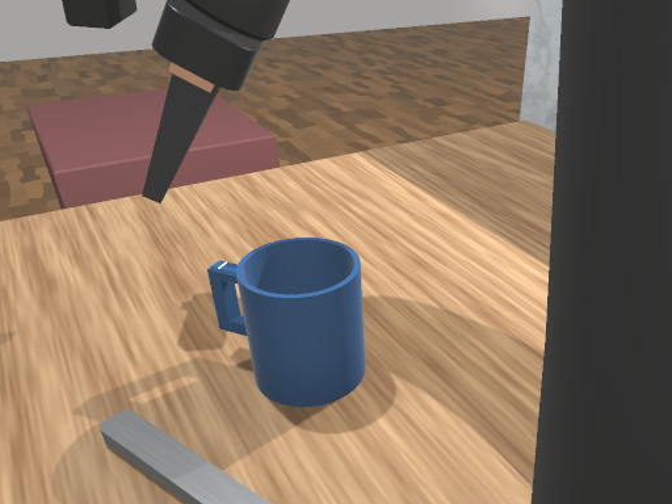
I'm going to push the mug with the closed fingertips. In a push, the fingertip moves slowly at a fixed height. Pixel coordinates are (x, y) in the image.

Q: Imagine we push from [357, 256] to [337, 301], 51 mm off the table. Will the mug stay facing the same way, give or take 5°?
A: No
